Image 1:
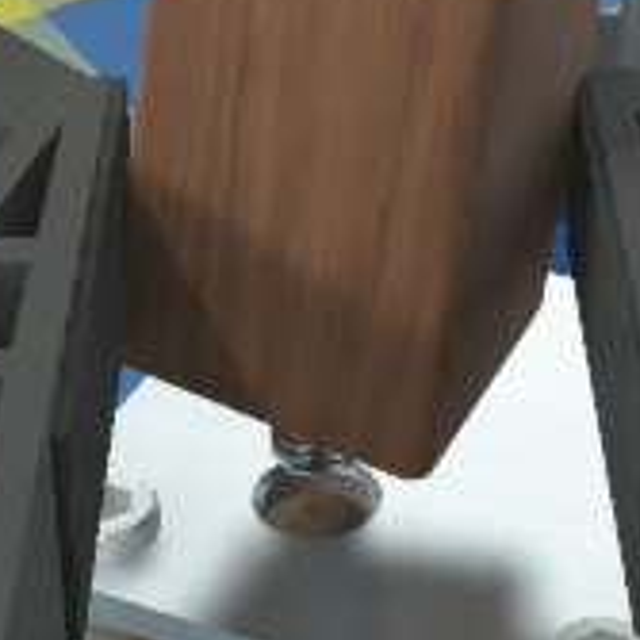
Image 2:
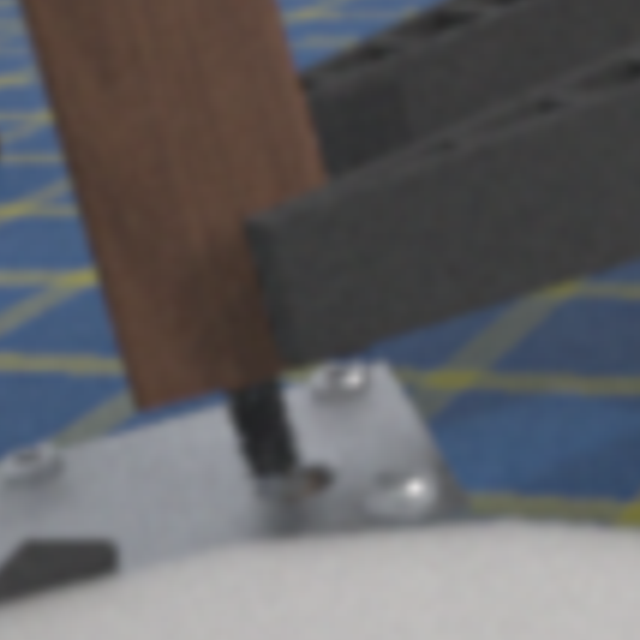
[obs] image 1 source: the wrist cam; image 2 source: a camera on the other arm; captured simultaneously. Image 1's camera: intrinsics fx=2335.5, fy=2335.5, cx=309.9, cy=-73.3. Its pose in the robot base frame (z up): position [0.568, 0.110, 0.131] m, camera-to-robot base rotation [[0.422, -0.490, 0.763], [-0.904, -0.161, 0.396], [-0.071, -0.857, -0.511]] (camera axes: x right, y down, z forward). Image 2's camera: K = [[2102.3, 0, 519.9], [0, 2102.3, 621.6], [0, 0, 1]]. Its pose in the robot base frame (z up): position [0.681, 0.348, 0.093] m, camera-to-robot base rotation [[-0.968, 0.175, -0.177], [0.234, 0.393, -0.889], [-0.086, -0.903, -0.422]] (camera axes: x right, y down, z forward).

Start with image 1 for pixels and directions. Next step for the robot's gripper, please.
Swing the held handle's back end 8° left and 4° away from the camera, pivoting on its tip. Shift the held handle 2 mm towards the camera. Then push it straight in.
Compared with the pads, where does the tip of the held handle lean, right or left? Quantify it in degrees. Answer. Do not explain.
Left, 8°
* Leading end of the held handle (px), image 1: (313, 449)
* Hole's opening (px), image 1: (316, 496)
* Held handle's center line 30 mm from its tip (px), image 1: (372, 55)
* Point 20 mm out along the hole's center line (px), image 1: (309, 229)
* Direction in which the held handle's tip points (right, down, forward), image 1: [-0.11, 0.87, 0.48]
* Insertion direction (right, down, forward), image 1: [0.02, 0.91, 0.42]
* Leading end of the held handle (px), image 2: (274, 471)
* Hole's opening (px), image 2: (297, 483)
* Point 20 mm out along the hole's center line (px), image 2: (243, 280)
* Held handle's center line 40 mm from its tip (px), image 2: (153, 34)
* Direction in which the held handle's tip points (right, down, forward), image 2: [0.23, 0.93, 0.30]
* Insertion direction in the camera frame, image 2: [0.19, 0.88, 0.44]
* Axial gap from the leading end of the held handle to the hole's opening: 2 mm
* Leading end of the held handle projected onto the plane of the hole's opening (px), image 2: (280, 491)
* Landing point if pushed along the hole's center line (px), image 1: (314, 475)
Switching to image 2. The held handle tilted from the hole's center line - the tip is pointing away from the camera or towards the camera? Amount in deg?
Towards, 9°
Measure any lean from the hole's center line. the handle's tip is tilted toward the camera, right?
yes
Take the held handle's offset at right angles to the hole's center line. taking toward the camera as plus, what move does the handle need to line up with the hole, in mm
-1 mm
